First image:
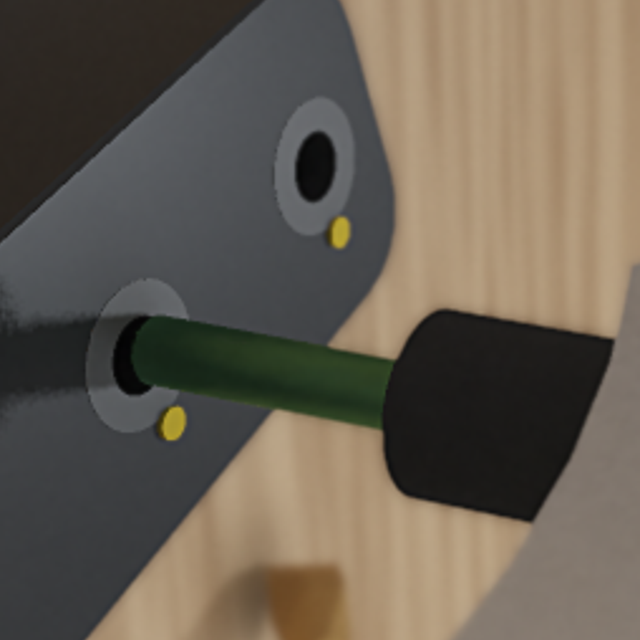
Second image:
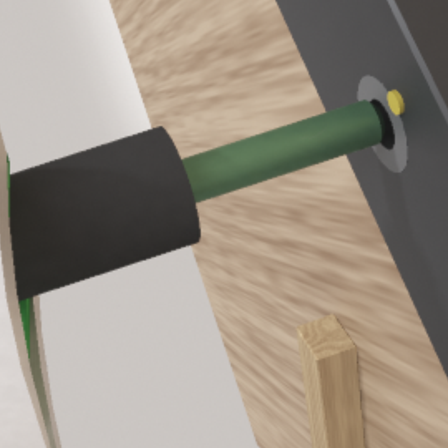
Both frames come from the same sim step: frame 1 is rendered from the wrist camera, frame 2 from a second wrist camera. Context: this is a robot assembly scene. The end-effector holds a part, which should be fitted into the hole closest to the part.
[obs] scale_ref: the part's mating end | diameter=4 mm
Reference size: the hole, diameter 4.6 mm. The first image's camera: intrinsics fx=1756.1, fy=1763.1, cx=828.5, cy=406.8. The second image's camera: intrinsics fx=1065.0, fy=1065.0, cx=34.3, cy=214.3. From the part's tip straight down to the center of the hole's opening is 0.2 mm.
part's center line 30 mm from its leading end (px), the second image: [43, 228]
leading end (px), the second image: [377, 120]
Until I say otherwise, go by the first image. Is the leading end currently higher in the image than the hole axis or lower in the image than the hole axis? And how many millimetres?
higher, 0.5 mm
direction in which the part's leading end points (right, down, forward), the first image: [-0.95, -0.17, 0.26]
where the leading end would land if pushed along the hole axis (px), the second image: [379, 119]
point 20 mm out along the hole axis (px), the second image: [161, 200]
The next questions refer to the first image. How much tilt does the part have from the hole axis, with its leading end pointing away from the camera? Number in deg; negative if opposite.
-1
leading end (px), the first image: [147, 348]
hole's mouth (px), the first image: [139, 355]
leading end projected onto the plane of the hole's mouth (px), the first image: [144, 347]
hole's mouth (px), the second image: [382, 124]
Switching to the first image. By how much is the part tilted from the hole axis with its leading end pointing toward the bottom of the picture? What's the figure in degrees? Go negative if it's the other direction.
0
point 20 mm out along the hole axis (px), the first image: [455, 418]
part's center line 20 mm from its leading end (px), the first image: [466, 410]
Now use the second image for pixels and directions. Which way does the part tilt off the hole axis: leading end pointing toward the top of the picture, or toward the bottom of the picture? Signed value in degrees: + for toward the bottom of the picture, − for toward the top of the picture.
1
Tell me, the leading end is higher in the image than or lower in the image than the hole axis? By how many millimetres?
higher, 0.5 mm
